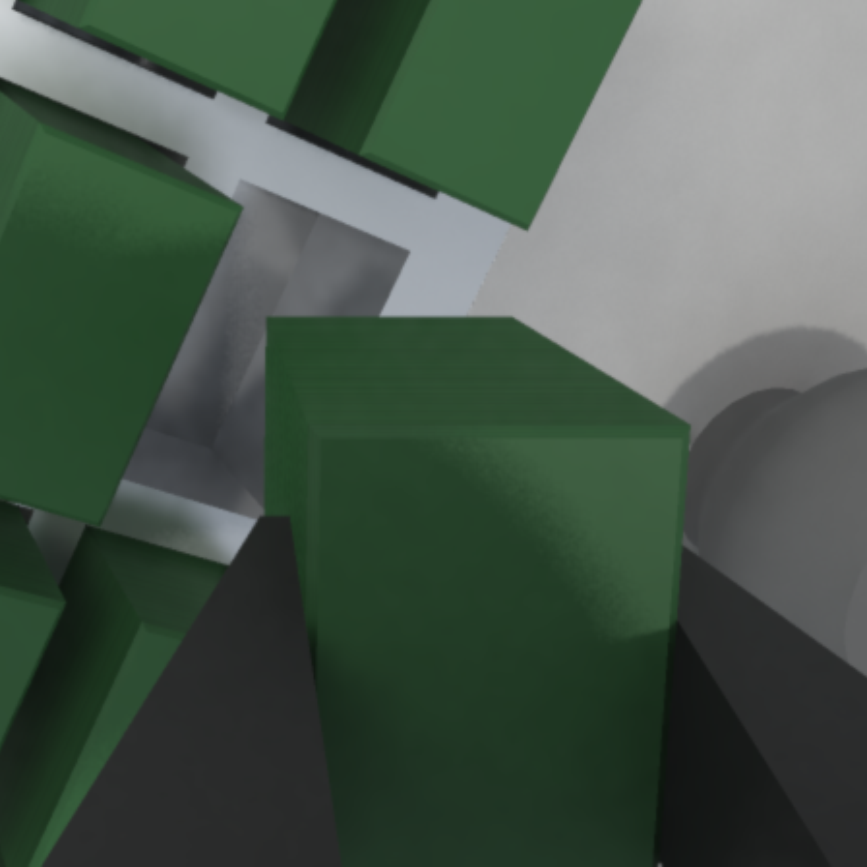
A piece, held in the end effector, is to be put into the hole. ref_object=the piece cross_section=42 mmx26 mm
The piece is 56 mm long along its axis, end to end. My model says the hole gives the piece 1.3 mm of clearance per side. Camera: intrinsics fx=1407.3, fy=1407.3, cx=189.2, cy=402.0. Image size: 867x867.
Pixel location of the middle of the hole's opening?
(260,362)

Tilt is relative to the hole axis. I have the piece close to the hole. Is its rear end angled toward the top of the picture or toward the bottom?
Top

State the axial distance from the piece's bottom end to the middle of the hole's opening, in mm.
47.7 mm

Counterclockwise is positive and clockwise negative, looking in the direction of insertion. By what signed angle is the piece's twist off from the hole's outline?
+24°

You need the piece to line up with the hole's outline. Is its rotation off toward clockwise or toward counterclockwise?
It's off toward counterclockwise.

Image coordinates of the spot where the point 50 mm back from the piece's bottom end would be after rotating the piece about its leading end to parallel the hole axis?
(664,772)

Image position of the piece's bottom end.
(382,505)

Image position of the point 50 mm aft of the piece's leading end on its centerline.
(472,685)

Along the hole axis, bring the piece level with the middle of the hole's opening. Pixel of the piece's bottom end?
(231,362)

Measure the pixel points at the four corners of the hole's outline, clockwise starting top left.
(240,178), (410,251), (278,526), (107,474)

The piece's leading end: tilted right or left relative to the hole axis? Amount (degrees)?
Right, 18 deg
